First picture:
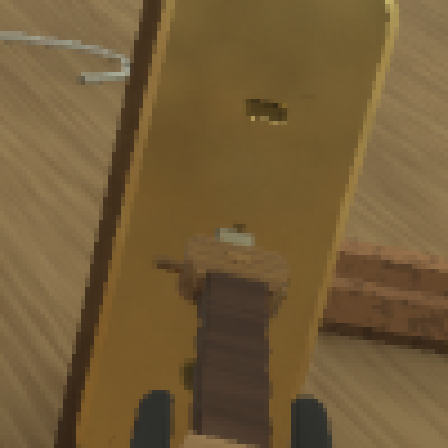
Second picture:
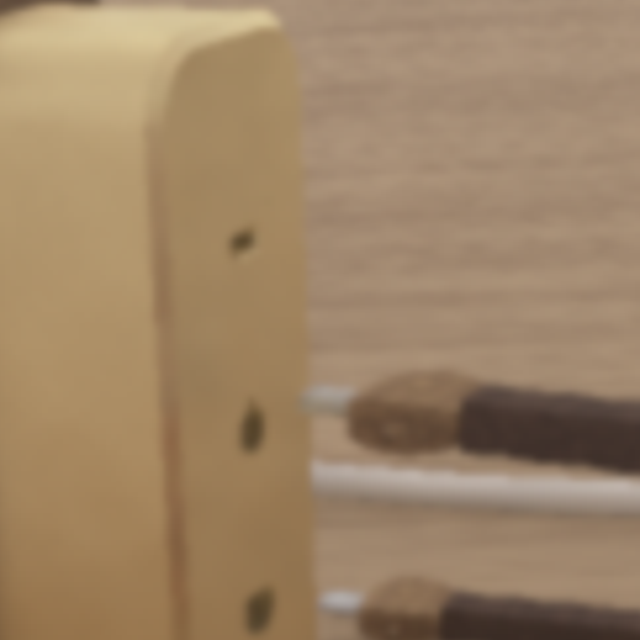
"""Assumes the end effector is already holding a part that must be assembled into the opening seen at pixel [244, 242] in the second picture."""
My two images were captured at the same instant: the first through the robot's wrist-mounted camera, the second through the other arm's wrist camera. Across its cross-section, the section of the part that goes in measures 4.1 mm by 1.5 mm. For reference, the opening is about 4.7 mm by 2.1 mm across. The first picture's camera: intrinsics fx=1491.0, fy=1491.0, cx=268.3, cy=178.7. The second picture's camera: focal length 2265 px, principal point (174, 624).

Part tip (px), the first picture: (234, 237)
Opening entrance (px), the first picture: (265, 110)
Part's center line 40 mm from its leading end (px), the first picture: (229, 426)
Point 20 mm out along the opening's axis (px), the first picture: (267, 175)
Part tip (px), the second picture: (308, 399)
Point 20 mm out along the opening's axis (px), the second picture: (465, 260)
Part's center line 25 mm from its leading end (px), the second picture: (590, 432)
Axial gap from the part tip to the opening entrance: 5.9 mm
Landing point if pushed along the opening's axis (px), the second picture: (247, 391)
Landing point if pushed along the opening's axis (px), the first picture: (234, 216)
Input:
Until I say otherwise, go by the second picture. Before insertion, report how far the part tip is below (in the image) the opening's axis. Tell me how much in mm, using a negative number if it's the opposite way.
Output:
12.4
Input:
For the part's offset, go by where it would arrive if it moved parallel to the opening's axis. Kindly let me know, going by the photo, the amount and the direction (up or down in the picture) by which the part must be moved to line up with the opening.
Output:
Up, 12.4 mm
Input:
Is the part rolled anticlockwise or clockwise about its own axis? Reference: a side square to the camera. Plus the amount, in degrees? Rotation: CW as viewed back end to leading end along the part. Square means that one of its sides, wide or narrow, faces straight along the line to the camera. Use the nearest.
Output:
Hard to tell from this view: probably between 18° clockwise and 32° anticlockwise. A closer look or another angle would help.
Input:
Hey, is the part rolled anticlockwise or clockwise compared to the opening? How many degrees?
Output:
Can't tell exactly from this view: probably between 14° clockwise and 15° anticlockwise. A closer look or another angle would help.
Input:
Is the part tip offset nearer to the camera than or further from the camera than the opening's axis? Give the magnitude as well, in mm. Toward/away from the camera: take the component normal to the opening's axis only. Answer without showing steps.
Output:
Further, 3.1 mm
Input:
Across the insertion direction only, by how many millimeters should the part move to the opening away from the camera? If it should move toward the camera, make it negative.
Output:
-3.1 mm
